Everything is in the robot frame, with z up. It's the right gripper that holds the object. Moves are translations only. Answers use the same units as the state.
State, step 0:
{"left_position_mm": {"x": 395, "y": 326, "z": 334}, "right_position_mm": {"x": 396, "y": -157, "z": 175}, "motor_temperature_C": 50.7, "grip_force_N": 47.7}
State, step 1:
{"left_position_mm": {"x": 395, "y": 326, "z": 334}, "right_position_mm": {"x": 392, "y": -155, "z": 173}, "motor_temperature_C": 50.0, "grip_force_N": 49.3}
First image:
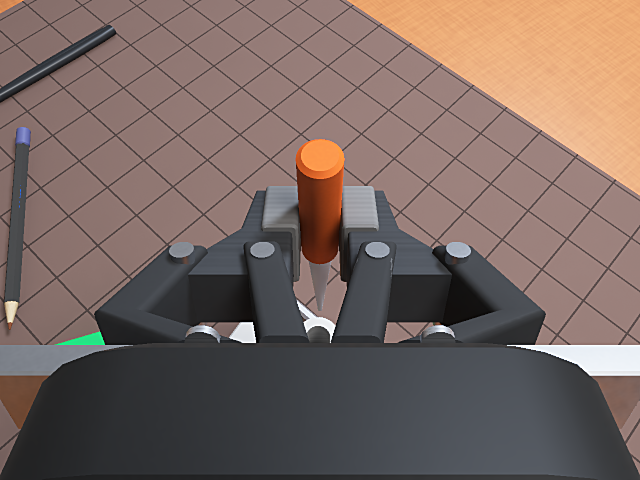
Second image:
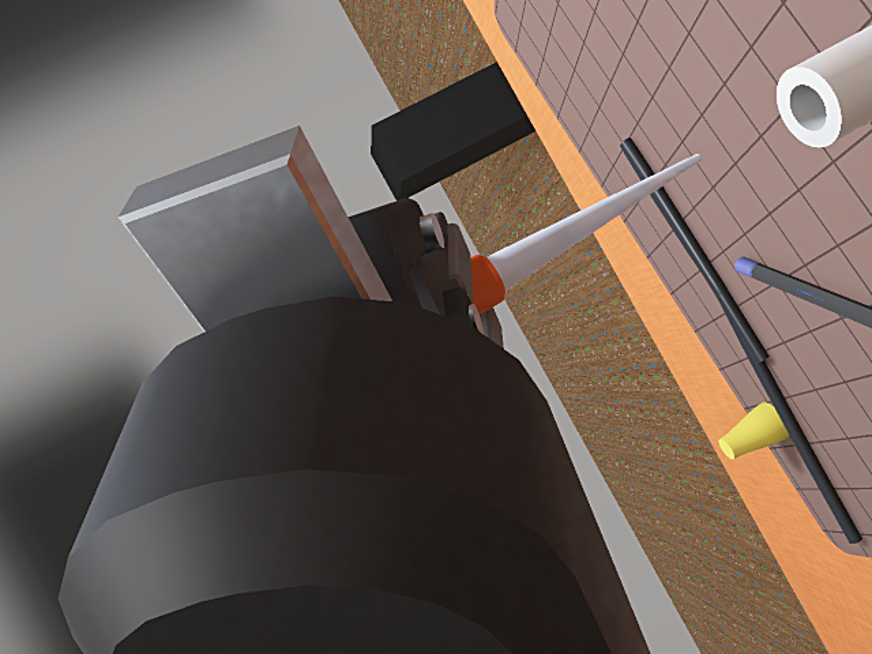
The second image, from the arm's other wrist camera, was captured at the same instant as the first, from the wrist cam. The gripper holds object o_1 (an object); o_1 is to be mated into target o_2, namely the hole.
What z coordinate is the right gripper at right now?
173
